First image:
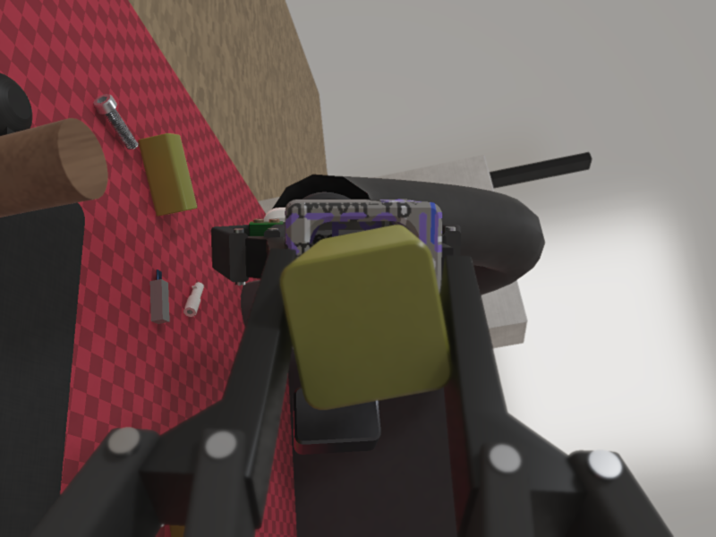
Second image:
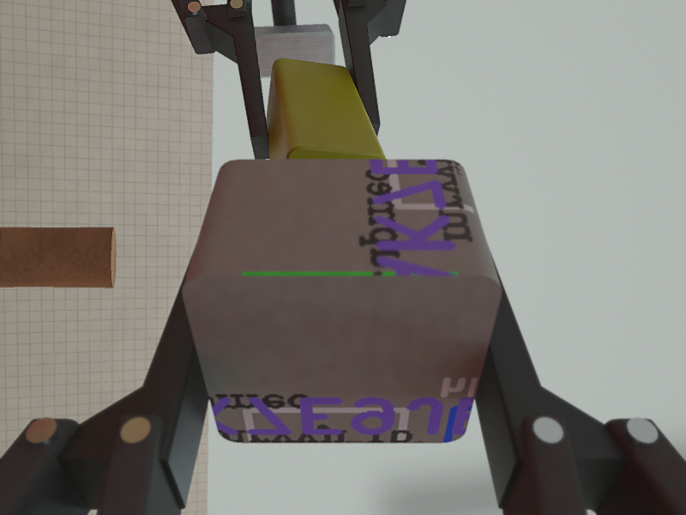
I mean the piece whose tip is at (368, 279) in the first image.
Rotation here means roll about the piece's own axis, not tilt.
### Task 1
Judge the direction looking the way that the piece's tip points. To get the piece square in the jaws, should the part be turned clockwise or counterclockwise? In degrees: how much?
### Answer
clockwise, 13°
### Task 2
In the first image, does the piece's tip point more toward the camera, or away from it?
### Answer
away
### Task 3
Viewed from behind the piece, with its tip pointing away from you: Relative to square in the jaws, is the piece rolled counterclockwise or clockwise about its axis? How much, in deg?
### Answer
counterclockwise, 13°
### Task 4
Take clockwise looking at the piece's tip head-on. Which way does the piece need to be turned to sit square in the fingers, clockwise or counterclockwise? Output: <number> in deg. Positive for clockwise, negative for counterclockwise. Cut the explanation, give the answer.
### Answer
-13
